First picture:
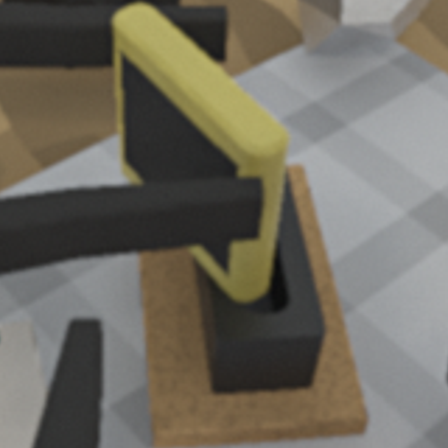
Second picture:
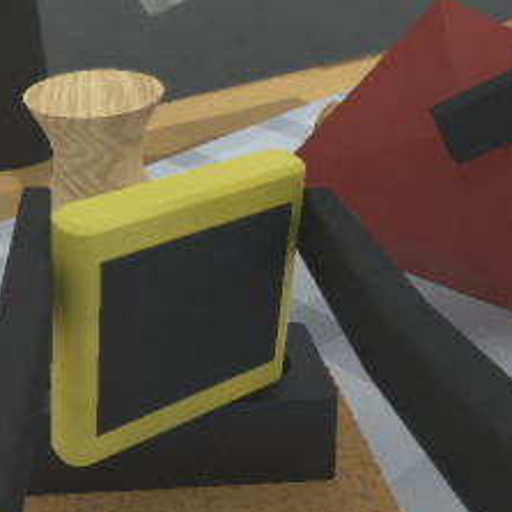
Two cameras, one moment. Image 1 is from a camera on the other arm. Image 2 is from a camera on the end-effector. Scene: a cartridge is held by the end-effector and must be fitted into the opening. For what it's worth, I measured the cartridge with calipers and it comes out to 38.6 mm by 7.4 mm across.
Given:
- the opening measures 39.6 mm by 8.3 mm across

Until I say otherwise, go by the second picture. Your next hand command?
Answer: Tilt the cartridge's tail end 5 degrees left, pivoting on its lower end. Roll it 30 degrees clockwise, as seen from its tail end. Move the cartridge 1.3 mm left and 11.0 mm to the far side. Then push it straight in.
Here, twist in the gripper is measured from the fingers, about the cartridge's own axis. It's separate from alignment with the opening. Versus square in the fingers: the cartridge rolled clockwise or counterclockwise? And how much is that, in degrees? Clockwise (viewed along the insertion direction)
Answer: 30 degrees counterclockwise
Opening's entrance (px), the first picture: (251, 228)
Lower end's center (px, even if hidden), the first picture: (190, 226)
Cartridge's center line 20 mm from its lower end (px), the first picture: (193, 146)
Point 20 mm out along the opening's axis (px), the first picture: (261, 142)
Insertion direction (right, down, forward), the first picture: [0.02, 0.72, 0.69]
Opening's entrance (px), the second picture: (162, 366)
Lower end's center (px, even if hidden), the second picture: (172, 408)
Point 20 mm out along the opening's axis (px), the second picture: (156, 256)
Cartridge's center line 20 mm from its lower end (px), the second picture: (179, 291)
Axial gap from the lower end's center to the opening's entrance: 1.3 mm
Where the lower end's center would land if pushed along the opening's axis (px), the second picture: (172, 416)
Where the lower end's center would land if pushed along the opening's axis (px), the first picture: (190, 231)
